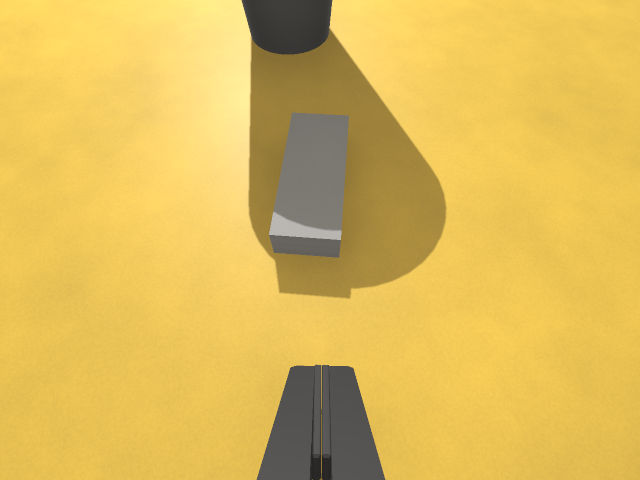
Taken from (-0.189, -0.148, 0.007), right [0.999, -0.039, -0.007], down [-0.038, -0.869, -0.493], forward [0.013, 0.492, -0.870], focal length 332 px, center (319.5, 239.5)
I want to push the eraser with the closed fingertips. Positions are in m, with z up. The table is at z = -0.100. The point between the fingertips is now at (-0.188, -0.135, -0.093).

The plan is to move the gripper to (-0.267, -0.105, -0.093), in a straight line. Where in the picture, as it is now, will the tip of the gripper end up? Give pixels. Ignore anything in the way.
(74, 286)

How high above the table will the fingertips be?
0.007 m

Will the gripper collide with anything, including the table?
No
